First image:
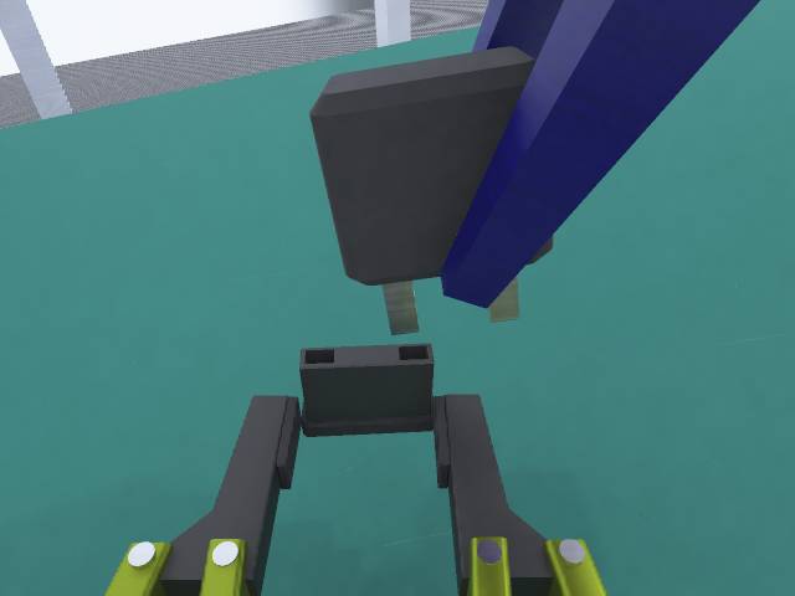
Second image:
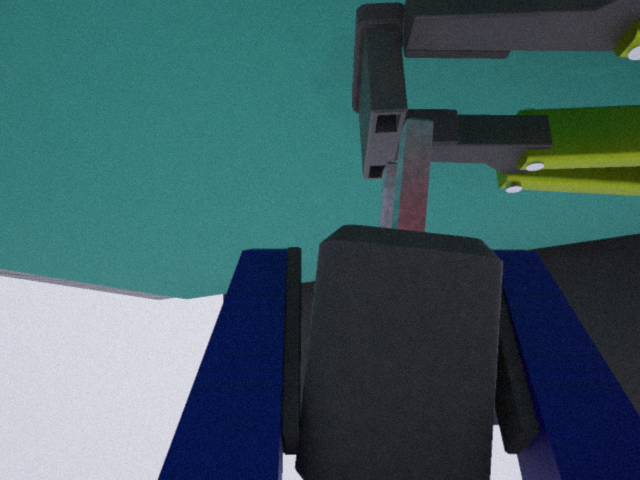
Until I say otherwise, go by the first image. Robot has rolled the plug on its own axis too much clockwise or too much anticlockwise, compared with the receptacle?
clockwise
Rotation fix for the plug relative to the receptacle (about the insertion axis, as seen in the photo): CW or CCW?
CCW
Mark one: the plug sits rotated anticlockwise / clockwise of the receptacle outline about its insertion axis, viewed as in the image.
clockwise
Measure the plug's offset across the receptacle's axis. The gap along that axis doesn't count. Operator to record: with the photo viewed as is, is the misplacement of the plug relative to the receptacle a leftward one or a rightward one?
Rightward
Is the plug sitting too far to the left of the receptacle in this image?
No
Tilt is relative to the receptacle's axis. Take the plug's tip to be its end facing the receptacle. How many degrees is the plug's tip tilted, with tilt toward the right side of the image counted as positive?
9°
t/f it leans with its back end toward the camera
false
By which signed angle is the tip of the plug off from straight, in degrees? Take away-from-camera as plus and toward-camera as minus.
-8°
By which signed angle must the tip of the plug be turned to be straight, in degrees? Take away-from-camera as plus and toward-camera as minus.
+8°
